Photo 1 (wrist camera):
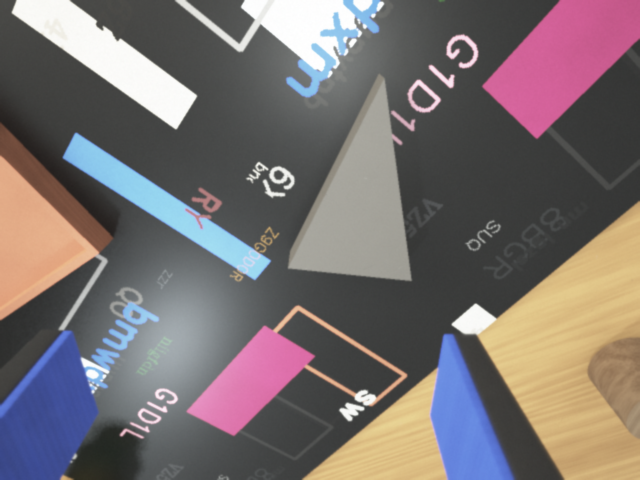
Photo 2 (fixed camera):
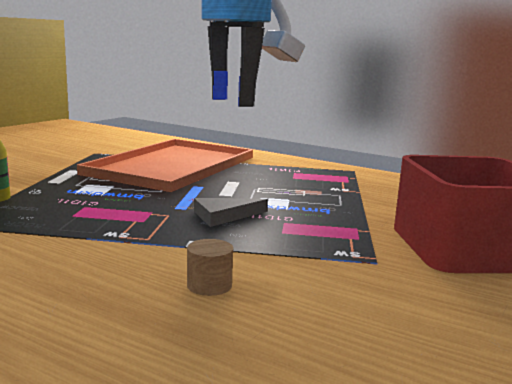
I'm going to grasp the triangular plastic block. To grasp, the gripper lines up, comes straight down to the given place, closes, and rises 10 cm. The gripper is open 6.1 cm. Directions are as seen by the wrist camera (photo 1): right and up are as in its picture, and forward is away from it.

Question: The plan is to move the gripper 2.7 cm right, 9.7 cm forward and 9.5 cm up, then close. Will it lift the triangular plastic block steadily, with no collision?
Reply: Yes.
